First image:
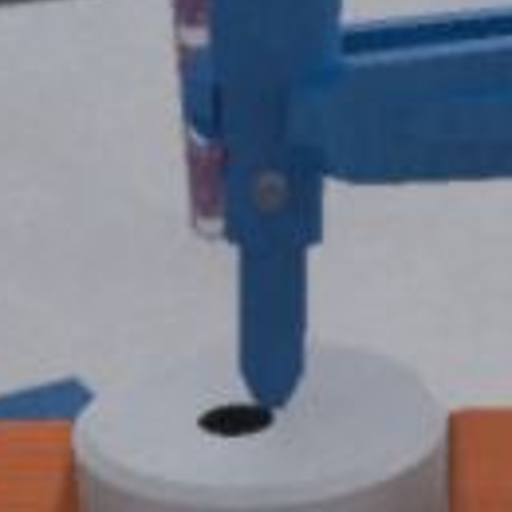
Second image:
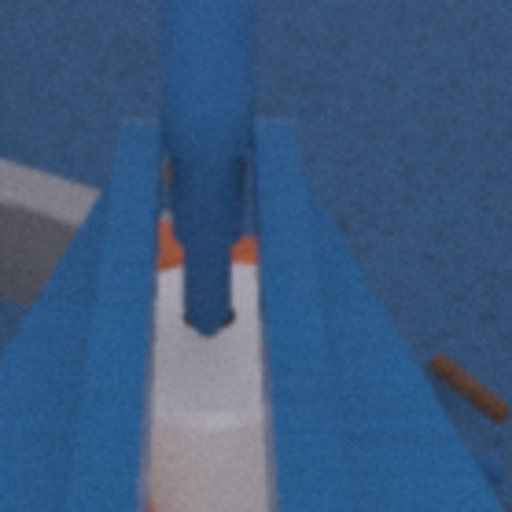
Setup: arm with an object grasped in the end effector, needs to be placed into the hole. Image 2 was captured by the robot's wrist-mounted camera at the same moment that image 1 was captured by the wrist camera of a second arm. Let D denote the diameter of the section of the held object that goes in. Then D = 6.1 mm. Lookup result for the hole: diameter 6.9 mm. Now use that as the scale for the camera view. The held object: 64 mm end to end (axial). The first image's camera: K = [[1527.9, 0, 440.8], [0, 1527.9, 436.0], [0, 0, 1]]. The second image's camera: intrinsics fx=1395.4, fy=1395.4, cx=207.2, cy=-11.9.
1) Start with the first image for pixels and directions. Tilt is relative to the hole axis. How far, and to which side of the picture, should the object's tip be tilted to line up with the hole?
4° to the right
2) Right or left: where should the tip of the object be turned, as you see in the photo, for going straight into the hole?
right
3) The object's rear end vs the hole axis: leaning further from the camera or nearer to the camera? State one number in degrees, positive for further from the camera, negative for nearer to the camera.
5
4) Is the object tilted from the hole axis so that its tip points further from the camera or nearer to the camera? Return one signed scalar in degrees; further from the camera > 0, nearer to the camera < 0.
-5
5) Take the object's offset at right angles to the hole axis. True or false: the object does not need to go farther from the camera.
True
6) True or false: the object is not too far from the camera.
False
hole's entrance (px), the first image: (236, 419)
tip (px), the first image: (271, 405)
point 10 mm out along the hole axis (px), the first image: (228, 315)
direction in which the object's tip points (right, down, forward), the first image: [-0.05, 0.94, 0.35]
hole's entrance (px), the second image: (209, 315)
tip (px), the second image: (207, 330)
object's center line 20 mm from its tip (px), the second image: (207, 200)
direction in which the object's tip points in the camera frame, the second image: [0.00, 0.89, 0.46]
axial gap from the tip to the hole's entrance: 0.3 mm
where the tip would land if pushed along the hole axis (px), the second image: (207, 332)
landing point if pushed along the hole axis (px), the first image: (271, 408)
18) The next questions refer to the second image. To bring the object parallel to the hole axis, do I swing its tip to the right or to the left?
right
